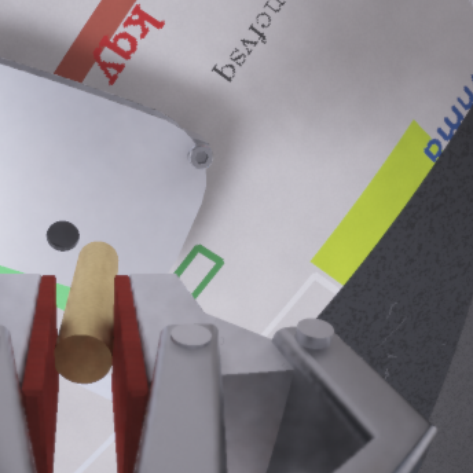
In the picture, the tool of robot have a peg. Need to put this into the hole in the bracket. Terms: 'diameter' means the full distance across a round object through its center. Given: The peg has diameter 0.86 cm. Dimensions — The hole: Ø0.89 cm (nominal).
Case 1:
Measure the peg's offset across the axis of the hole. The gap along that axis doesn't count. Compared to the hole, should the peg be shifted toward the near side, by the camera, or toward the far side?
Toward the far side, 6.9 mm.
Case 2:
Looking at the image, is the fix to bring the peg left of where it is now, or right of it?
The fix is to bring it left.
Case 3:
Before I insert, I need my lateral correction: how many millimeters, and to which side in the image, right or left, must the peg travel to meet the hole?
8.5 mm, left
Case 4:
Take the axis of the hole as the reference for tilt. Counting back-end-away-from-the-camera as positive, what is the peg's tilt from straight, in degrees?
-4 degrees
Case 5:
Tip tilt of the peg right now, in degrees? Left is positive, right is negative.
-5°
